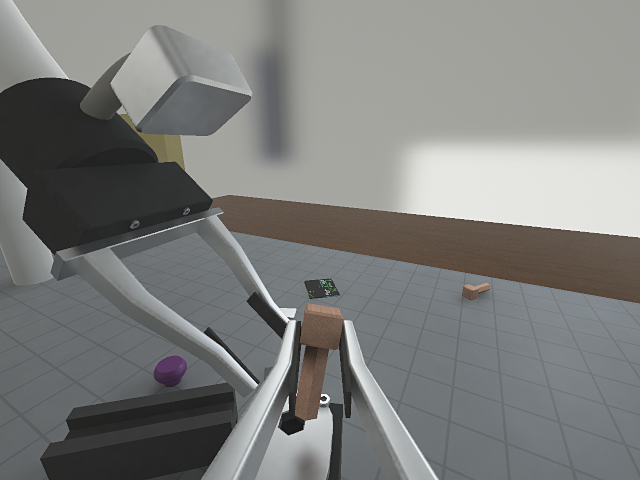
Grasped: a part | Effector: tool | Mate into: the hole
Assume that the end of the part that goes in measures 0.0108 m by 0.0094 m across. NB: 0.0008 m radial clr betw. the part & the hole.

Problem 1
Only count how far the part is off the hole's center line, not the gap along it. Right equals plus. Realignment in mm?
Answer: -6 mm
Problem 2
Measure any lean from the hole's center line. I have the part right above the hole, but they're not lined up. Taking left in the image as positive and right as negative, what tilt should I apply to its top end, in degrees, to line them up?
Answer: 11.9°
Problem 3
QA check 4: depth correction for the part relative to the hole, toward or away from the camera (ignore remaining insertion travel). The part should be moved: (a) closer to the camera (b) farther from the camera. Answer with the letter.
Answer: b
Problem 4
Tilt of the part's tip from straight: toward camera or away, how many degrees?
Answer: Toward, 18.7°
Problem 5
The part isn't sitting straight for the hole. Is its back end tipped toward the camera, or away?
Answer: Away
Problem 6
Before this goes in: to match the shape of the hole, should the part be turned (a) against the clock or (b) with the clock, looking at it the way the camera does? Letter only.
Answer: b
